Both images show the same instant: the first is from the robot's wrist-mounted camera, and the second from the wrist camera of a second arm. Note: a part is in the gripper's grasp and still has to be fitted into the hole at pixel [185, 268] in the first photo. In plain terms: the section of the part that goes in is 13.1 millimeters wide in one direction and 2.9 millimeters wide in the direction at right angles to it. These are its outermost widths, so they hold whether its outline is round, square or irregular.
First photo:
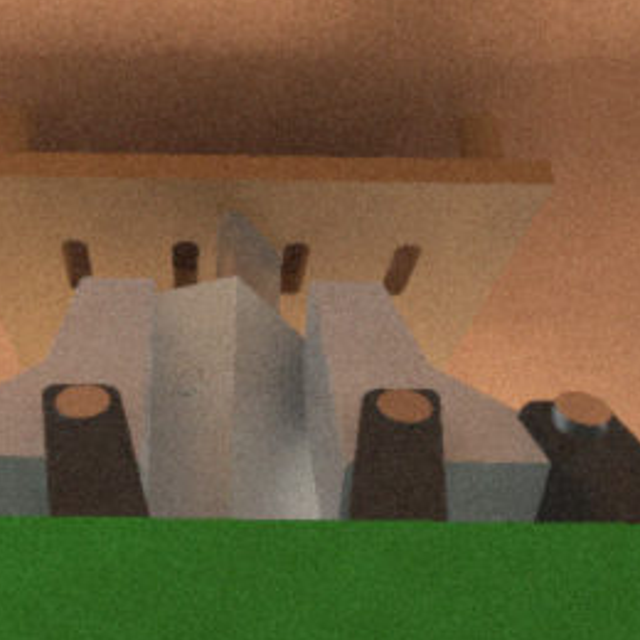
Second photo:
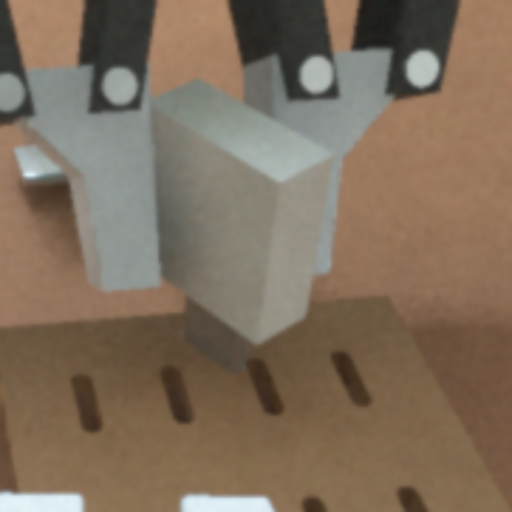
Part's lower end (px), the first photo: (250, 235)
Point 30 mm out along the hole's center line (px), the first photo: (181, 495)
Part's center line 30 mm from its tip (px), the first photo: (246, 477)
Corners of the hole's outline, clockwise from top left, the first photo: (172, 241), (199, 241), (197, 293), (173, 292)
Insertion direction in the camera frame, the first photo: [0.01, -0.88, 0.47]
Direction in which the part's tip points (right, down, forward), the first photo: [0.04, -0.89, 0.44]
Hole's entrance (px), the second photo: (176, 394)
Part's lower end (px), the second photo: (213, 352)
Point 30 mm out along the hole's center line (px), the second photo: (194, 222)
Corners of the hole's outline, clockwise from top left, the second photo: (157, 367), (177, 365), (196, 422), (175, 424)
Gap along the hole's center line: 0 mm
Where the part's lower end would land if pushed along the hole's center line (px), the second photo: (213, 354)
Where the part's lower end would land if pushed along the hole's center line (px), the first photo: (250, 234)
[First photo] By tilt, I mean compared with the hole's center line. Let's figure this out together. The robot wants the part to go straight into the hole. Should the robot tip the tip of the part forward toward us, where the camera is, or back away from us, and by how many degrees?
Back away from us, 2 degrees.
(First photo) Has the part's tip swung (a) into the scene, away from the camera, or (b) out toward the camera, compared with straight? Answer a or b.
b
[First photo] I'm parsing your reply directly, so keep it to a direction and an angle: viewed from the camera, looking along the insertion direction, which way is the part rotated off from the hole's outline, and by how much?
counterclockwise 30°
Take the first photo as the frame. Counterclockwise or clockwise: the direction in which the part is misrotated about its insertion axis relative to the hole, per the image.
counterclockwise
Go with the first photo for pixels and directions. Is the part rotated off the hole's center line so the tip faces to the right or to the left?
Right
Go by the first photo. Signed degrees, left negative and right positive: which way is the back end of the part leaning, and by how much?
-2°
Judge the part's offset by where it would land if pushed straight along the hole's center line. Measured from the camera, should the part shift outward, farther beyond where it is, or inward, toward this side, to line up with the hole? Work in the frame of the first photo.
Outward
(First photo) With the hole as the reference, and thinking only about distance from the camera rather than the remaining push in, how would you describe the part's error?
Closer to the camera than the target
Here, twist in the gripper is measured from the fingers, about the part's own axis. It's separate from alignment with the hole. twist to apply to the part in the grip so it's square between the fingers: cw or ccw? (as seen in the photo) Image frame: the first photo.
cw
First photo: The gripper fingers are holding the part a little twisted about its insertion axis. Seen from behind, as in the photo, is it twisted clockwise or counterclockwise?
Counterclockwise
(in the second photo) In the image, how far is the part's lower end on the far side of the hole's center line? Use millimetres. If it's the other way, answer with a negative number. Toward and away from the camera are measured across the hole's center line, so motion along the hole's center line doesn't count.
+11
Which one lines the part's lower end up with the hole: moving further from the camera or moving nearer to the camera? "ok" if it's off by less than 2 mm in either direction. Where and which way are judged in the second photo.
Nearer
